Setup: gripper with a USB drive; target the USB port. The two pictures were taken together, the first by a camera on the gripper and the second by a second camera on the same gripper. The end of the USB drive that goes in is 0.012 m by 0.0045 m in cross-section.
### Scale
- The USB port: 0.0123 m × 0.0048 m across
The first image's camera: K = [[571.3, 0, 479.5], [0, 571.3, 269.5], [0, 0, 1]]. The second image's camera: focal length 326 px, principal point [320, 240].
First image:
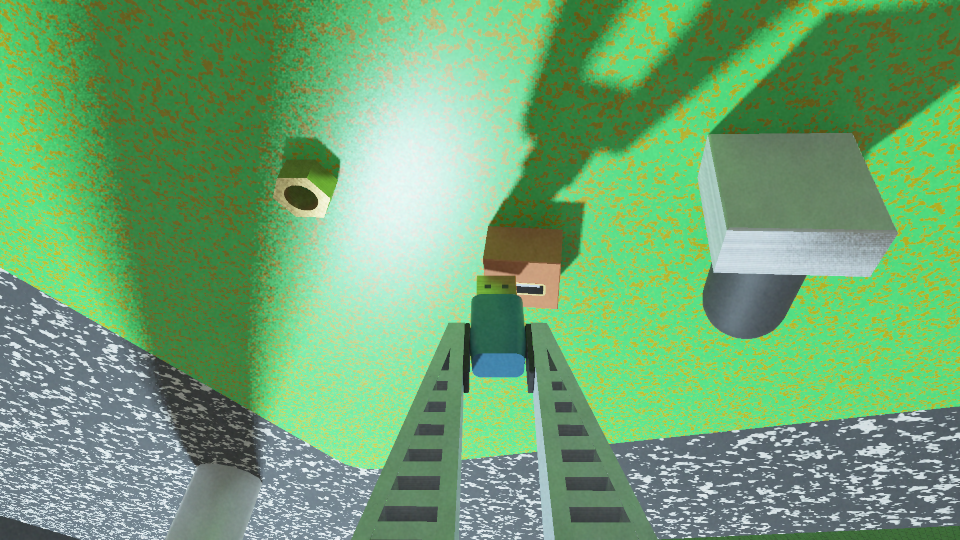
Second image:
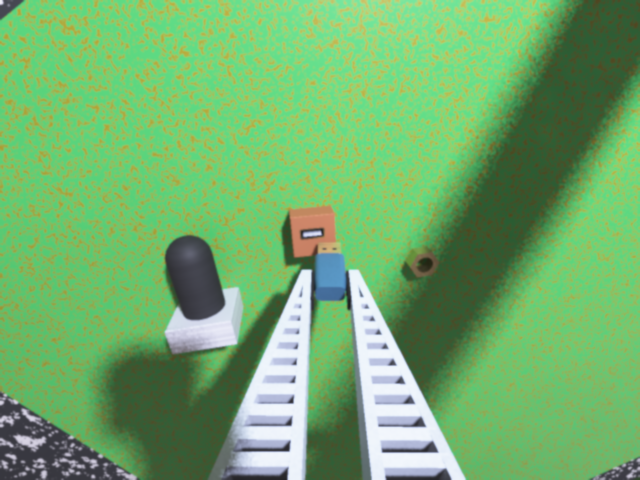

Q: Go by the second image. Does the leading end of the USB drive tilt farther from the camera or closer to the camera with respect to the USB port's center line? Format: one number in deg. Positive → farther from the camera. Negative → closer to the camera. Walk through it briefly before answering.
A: If it were straight, the USB drive would be seen about 26° from end-on
It's seen about 38° from end-on
Its tail end leans 38 - 26 = 12° farther from the camera, so its leading end points closer to the camera
Answer: -12

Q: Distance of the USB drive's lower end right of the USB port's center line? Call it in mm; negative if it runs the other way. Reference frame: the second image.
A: 6.9

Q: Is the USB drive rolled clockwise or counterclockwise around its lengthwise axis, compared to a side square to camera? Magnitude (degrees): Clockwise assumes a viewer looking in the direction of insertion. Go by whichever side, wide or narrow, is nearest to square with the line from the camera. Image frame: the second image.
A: Clockwise, 2°

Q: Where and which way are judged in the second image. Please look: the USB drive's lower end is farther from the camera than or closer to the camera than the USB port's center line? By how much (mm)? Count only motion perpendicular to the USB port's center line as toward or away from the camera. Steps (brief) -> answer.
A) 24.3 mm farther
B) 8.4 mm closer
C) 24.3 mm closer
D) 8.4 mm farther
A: The second image: leading end at [329, 245], USB port at [312, 233]
The first image: leading end at [496, 280], USB port at [524, 288]
Let g be the gap along the axis, d the offset away from the second image's camera, and s the offset to the right in the second image
s ≈ 6.9 mm
In the second image it looks 8.4 mm out along the axis: 0.39 g + 0.92 d - 0.05 s = 8.4
In the first image it looks -1.7 mm out along the axis: 0.79 g - 0.59 d + 0.16 s = -1.7
Solving: g = 2.7 mm, d = 8.4 mm
Answer: D

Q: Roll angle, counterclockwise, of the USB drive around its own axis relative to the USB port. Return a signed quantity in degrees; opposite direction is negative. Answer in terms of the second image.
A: -2

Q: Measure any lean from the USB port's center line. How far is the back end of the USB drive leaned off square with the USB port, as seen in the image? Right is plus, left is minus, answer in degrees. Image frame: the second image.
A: -10°

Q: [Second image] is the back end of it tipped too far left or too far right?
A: left

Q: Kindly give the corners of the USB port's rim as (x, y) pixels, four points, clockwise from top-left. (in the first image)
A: [504, 283], [543, 285], [543, 294], [505, 292]

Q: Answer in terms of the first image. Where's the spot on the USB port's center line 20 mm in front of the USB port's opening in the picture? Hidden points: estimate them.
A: [518, 341]

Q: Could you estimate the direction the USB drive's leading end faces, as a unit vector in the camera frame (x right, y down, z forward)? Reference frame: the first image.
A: [0.01, -0.61, 0.80]

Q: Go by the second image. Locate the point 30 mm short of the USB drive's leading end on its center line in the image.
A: [330, 285]

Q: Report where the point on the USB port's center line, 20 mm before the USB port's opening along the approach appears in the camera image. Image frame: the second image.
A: [316, 249]

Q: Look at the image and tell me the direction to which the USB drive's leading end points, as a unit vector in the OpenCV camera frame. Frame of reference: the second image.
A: [0.01, -0.61, 0.80]

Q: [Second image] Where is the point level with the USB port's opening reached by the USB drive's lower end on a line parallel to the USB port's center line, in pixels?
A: [328, 243]

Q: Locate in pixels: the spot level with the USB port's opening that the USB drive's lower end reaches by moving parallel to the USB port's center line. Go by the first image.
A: [497, 273]
